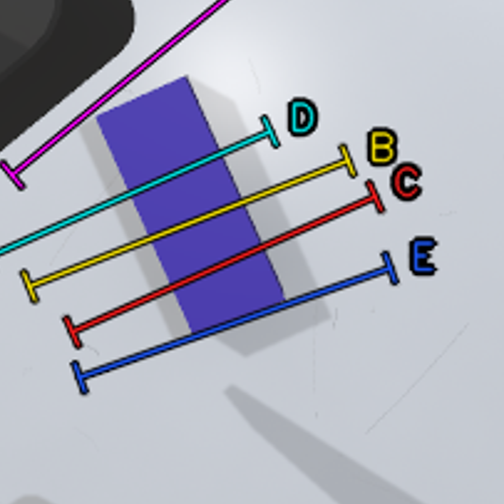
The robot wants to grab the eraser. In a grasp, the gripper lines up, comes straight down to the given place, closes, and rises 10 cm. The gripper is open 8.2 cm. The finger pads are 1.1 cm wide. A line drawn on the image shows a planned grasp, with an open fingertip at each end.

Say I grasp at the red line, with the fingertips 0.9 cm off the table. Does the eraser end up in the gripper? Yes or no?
Yes
